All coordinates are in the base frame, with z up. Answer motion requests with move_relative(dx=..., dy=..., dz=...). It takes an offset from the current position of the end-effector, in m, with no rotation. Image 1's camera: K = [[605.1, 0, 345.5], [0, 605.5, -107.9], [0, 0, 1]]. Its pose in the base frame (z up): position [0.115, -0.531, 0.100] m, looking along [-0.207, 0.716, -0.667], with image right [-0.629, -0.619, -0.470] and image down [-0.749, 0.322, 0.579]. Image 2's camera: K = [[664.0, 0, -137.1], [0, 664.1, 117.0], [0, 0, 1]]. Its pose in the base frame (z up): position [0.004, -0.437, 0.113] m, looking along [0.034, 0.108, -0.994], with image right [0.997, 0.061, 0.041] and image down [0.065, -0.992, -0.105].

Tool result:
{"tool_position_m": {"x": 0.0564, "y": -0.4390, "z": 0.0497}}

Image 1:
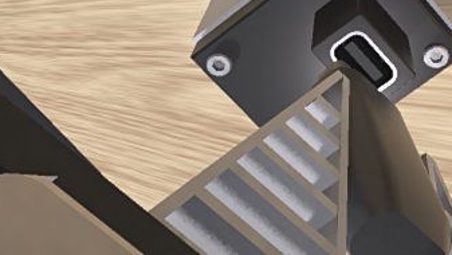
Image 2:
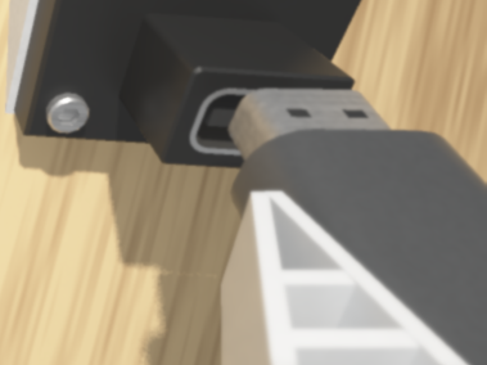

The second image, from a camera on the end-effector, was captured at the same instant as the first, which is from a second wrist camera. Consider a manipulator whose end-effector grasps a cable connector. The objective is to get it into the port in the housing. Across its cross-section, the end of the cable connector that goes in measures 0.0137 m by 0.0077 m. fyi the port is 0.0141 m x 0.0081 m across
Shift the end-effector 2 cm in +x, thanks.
move_relative(dx=0.0200, dy=0.0000, dz=0.0000)

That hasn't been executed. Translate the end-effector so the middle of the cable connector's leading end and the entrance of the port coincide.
move_relative(dx=0.0000, dy=-0.0005, dz=-0.0070)
